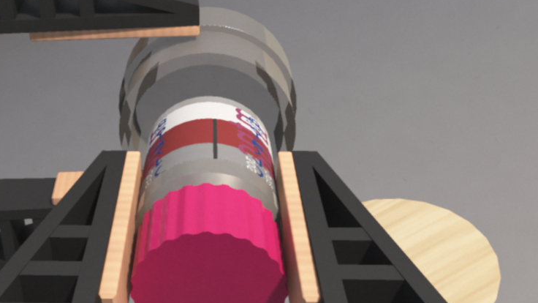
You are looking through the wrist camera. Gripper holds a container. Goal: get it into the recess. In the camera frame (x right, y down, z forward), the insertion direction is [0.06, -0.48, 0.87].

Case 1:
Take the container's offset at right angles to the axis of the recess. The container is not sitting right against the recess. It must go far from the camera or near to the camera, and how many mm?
Far from the camera, by 4.5 mm.
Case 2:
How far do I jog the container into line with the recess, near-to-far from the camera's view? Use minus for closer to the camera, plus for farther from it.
+4.5 mm
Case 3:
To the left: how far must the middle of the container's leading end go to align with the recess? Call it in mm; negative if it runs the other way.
0.4
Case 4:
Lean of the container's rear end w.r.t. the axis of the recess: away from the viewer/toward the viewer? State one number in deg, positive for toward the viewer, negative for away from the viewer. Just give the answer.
0
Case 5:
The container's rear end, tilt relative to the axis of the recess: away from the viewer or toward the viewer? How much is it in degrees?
0°
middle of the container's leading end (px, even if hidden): (208, 145)
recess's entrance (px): (206, 134)
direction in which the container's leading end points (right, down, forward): [0.05, -0.48, 0.87]
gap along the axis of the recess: 12.3 mm
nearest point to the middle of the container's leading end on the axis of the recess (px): (206, 164)
